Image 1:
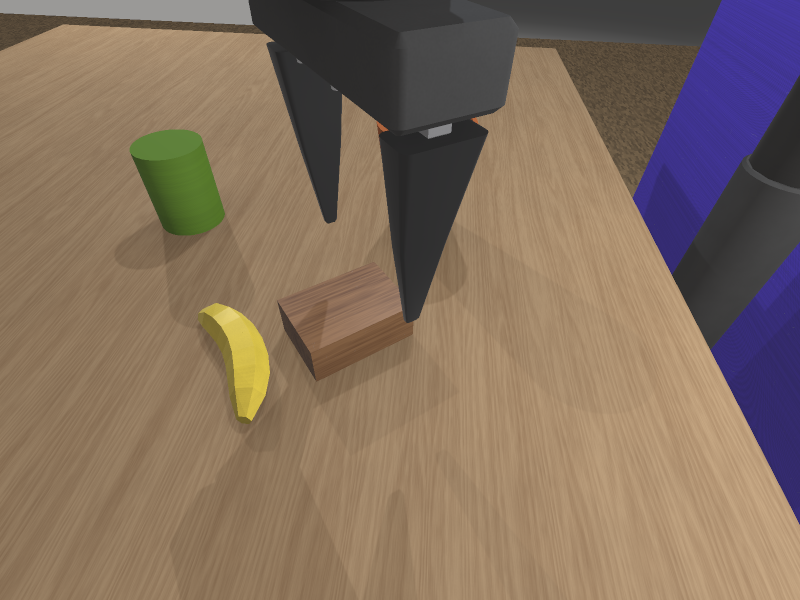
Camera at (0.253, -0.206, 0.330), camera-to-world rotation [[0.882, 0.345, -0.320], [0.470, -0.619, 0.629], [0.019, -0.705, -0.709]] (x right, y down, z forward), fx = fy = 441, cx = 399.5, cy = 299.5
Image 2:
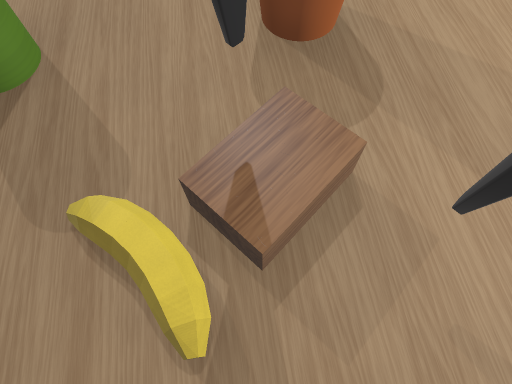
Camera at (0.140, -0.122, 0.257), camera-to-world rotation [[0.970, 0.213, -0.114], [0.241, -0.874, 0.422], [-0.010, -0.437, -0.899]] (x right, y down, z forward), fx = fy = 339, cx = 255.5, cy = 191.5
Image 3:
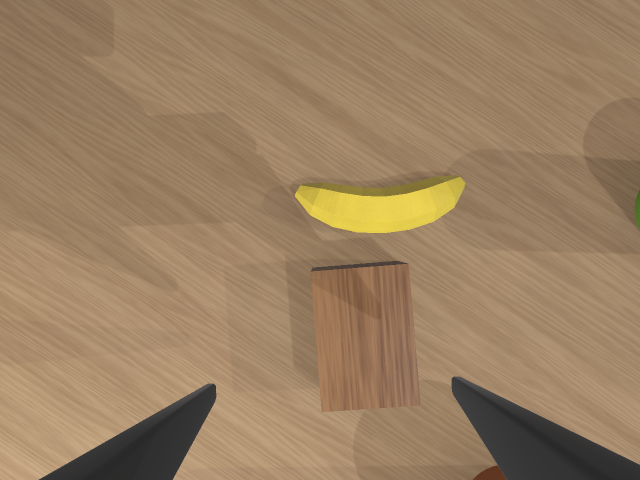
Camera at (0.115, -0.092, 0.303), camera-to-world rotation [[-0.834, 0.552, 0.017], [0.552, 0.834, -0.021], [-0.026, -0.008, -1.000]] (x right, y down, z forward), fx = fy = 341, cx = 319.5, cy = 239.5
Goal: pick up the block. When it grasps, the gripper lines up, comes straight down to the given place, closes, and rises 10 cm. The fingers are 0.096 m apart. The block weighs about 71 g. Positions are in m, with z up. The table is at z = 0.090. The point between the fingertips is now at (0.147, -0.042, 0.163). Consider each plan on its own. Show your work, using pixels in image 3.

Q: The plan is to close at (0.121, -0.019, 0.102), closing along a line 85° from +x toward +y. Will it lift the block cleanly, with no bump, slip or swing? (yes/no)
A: Open fingertips: (350, 280) and (428, 426)
Their height above the table: 0.012 m
Way in: a finger hits the block at (356, 280).
Answer: no

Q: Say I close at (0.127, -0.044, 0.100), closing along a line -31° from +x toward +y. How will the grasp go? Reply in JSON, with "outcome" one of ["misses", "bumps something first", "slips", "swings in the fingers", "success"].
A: Open fingertips: (275, 324) and (438, 319)
Their height above the table: 0.010 m
Way in: clear.
The fingers overlap it by 0.020 m from their tips.
Width at the pads: 0.052 m
Once gripped, the pads press on it head-on.
Weight: about 71 g
Center of mass: (362, 330), 0.004 m horizontally from the middle of where it's gripped
The pads can hold that.
Answer: {"outcome": "success"}
